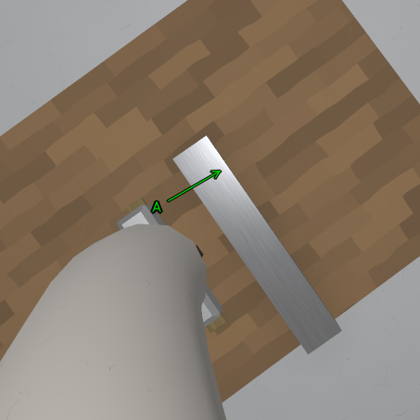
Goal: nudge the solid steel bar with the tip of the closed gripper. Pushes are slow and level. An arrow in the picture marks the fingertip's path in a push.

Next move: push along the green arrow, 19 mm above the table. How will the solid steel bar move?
It slides, and turns clockwise by about 15° (seen from above).
